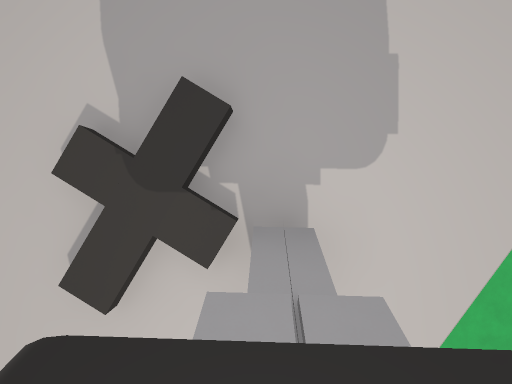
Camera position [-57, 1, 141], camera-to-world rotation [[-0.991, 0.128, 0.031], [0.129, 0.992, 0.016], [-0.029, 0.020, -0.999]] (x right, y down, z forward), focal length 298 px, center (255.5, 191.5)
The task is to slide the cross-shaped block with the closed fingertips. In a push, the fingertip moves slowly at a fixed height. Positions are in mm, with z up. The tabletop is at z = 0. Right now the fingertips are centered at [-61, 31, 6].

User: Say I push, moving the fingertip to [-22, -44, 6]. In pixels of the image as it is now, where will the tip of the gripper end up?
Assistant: [175, 96]

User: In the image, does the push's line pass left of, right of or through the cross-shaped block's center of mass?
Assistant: Right of it

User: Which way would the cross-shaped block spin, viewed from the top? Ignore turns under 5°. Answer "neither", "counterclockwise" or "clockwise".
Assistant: counterclockwise
